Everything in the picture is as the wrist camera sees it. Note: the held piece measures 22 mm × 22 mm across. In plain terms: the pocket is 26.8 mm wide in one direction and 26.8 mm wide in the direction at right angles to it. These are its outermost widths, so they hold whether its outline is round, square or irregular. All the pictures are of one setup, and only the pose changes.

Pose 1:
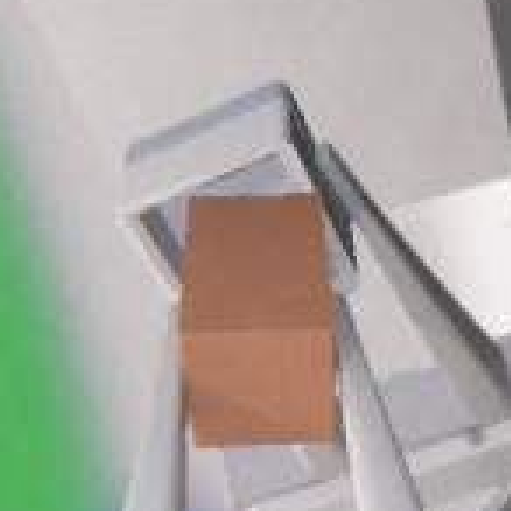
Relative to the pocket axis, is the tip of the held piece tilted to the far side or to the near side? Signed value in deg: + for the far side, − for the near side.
0.0
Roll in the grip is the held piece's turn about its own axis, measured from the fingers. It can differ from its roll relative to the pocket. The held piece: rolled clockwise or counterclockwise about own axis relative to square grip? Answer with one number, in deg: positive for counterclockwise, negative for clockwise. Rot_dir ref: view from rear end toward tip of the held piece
0.0
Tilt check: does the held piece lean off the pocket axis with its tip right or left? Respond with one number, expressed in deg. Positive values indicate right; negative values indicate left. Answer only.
0.0
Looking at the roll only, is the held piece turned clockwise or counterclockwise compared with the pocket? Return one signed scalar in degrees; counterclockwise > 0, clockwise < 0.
-22.4
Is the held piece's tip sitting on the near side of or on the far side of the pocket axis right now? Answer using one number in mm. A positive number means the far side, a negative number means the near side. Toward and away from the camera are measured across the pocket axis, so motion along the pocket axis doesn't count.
-2
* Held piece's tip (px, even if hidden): [259, 249]

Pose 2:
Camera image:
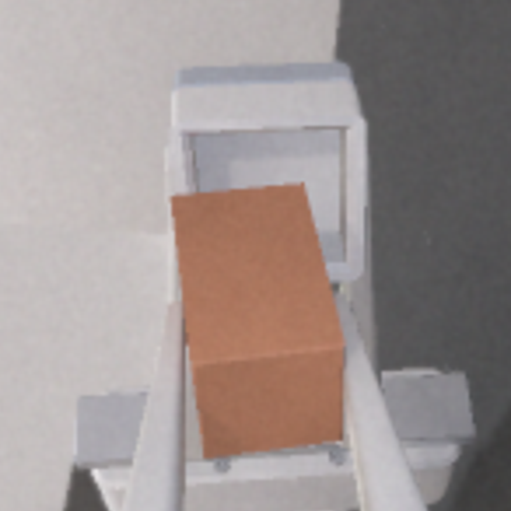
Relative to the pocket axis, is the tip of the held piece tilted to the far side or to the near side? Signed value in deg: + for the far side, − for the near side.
-8.8
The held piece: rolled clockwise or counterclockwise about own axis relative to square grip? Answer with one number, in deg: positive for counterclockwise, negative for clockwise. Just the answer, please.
-0.3
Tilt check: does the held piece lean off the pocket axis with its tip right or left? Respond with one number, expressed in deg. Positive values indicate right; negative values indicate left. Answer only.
-4.5
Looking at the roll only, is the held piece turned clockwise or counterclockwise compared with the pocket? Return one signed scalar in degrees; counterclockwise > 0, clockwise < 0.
0.4
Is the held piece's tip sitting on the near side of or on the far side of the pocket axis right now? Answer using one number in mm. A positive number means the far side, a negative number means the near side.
0
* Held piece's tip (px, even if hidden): [241, 240]

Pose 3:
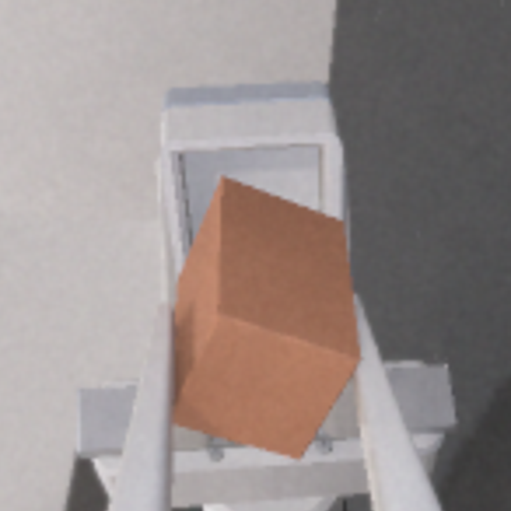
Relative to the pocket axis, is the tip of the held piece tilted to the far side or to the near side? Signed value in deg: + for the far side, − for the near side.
-0.5
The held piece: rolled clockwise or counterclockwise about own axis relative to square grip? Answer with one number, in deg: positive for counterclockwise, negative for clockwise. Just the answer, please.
-25.3
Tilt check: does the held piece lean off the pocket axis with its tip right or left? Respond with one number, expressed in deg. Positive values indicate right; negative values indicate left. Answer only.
1.9
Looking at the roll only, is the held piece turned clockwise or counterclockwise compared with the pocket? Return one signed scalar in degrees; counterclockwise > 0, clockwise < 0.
-25.3
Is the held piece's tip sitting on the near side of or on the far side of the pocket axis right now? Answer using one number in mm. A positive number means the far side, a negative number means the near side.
-7
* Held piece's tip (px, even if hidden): [259, 249]

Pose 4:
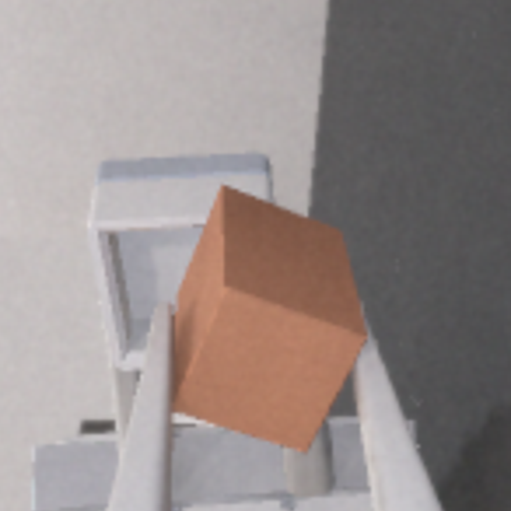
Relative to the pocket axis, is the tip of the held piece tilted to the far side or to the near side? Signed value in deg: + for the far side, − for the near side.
7.1
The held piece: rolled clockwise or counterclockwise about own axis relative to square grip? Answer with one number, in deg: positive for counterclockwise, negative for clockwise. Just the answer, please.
-25.9
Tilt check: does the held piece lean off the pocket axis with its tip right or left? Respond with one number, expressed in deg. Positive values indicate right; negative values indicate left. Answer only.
0.1
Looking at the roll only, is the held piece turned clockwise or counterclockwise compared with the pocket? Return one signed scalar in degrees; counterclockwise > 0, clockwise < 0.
-25.9
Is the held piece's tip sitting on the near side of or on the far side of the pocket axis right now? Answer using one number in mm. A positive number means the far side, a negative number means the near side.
-12
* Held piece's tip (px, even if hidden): [258, 261]

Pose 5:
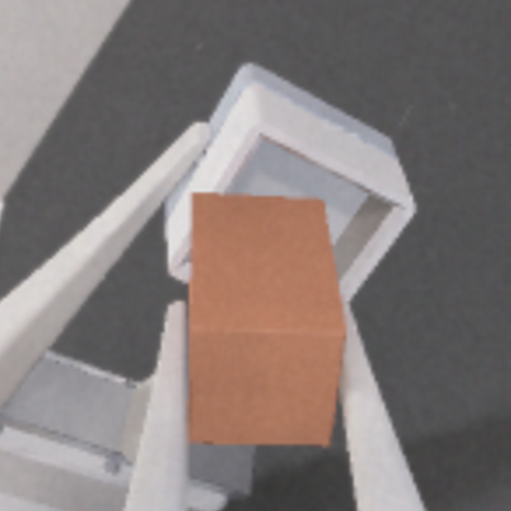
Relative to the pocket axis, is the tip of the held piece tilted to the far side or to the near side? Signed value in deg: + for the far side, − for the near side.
1.9
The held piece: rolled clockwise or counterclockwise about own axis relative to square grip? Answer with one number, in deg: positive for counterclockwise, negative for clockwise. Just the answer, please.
-6.8
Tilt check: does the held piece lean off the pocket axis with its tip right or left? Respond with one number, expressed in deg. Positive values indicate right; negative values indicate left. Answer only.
2.3
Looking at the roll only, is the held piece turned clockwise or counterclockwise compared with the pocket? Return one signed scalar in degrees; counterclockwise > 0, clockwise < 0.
26.2
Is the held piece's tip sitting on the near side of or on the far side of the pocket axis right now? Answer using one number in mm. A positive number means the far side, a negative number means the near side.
-1
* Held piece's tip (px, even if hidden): [254, 251]

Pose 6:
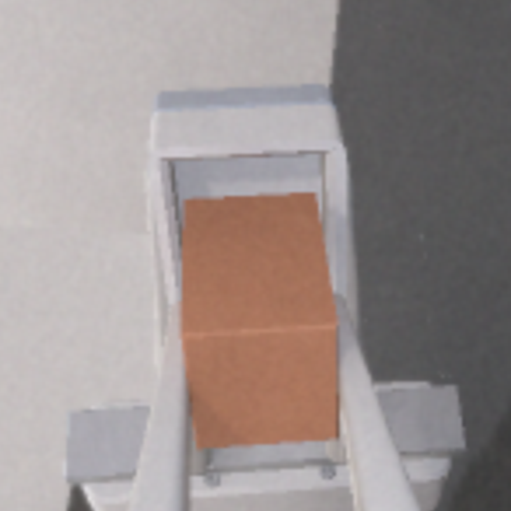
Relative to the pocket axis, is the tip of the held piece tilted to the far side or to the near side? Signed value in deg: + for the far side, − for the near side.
0.0
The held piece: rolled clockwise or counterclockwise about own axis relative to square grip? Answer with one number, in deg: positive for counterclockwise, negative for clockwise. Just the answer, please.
0.0
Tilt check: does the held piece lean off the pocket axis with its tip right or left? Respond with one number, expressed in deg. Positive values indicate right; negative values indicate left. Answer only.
0.0
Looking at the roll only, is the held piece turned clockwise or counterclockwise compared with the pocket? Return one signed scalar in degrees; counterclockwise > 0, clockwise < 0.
0.0
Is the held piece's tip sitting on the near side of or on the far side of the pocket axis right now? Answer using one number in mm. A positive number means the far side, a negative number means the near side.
0
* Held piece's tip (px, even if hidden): [254, 251]
